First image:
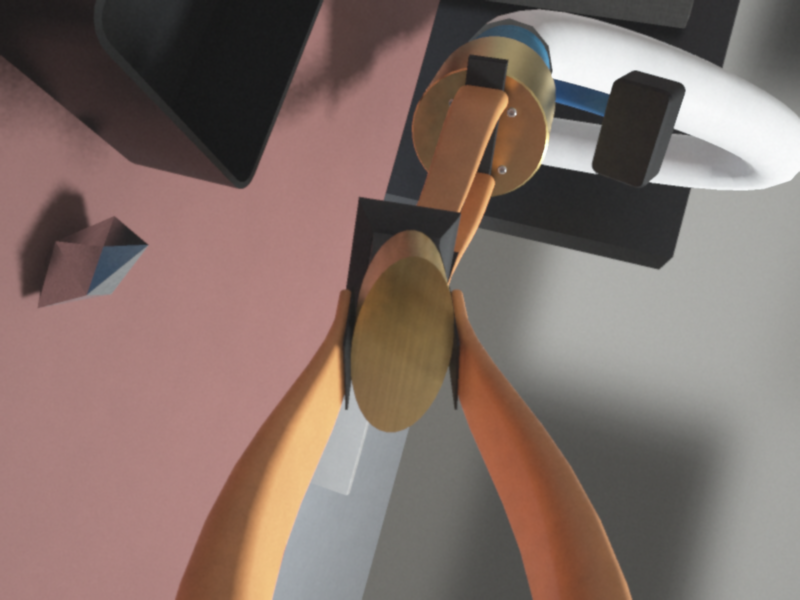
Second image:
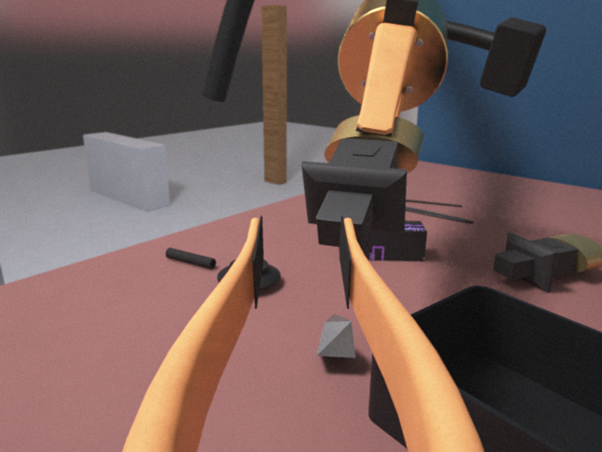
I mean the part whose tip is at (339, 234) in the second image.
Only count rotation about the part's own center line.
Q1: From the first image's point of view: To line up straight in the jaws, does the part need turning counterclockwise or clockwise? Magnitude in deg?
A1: counterclockwise, 9.1°
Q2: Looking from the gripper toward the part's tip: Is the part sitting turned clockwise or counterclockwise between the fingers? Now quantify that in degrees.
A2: clockwise, 9.1°
